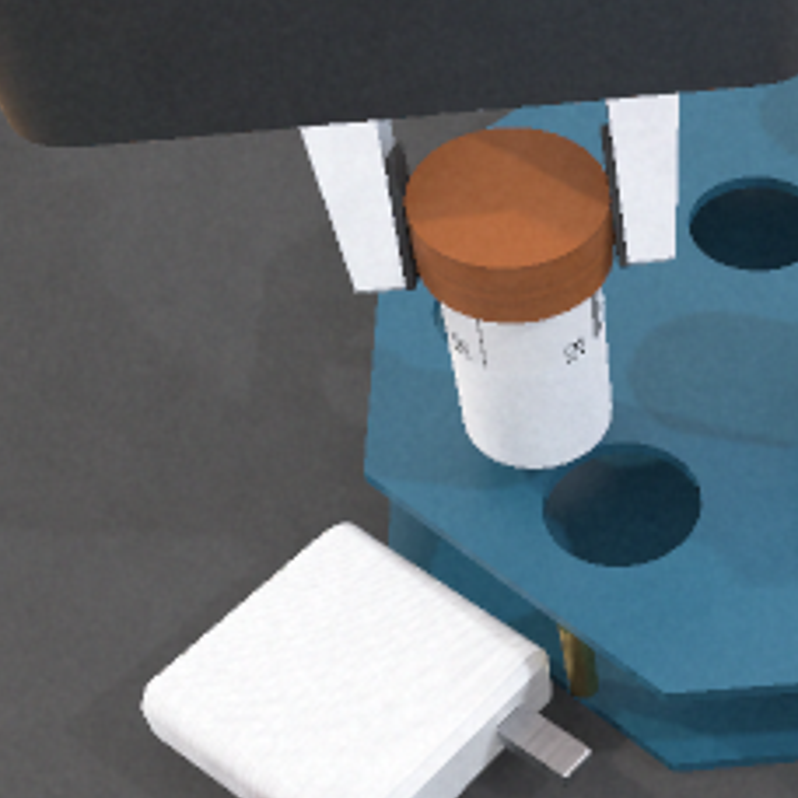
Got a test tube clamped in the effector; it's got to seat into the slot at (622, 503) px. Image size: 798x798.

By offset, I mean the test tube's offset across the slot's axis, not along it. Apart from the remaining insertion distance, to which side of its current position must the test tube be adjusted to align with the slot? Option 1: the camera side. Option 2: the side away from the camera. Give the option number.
1
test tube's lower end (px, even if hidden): [538, 414]
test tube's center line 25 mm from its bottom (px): [524, 314]
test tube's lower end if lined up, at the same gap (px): [619, 477]
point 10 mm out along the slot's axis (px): [617, 465]
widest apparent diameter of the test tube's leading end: 133 px
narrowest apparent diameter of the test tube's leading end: 100 px
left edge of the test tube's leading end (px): [472, 422]
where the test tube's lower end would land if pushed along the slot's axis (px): [543, 441]
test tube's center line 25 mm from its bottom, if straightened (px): [521, 311]
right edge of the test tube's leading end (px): [604, 407]
